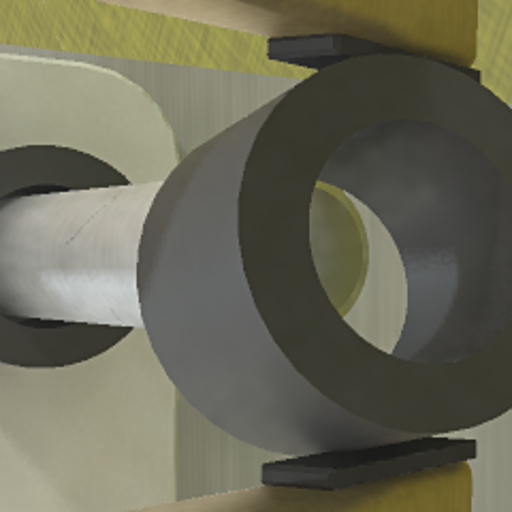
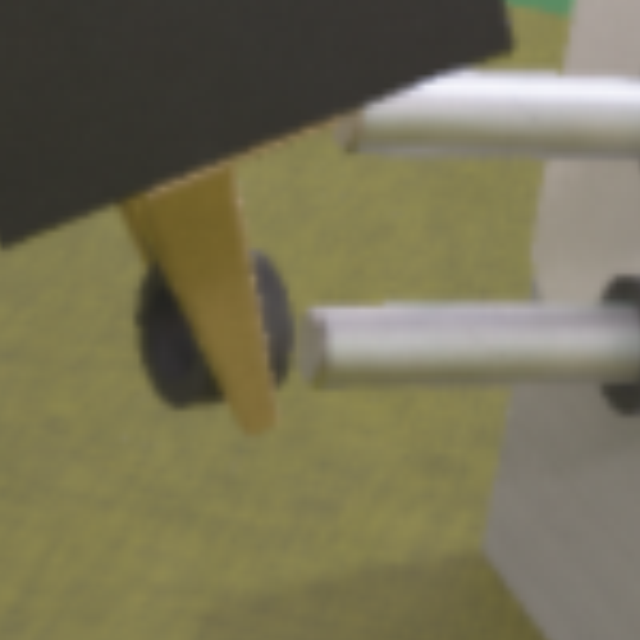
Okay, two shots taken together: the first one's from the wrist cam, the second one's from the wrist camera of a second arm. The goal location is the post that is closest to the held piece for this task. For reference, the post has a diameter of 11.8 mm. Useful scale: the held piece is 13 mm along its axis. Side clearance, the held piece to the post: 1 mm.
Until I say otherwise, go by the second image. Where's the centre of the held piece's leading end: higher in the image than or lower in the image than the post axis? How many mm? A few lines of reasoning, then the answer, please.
Leading end at (256, 323), post at (307, 347)
Gap along the axis ≈ 7.4 mm
Pushed straight on, it lands at (306, 322)
Its miss has a component of 25.4 px up in the image
Scale that way ≈ 7.08 px/mm
Offset = 25.4 / 7.08 = 3.6 mm
So: Higher, 3.6 mm
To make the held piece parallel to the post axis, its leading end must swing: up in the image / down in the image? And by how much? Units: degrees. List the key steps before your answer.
Leading end at (256, 323)
10 mm back along its center line: (193, 330)
If it were straight, that would be at (187, 324)
The difference has a component of 5.9 px down in the image
At about 7.2 px/mm, that's 5.9 / 7.2 = 0.8 mm
Its back end leans asin(0.8 / 10) = 5° that way, so its leading end points up in the image
So: Down, 5 degrees
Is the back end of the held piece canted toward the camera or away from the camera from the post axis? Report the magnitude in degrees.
Toward, 10 degrees
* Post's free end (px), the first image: (299, 254)
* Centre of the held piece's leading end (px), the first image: (309, 285)
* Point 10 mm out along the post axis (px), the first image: (375, 253)
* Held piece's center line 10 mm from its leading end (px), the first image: (392, 252)
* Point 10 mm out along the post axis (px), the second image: (240, 349)
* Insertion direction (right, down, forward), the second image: [0.95, -0.07, 0.29]
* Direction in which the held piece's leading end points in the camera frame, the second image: [0.88, -0.18, 0.44]
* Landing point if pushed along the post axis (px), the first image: (256, 283)
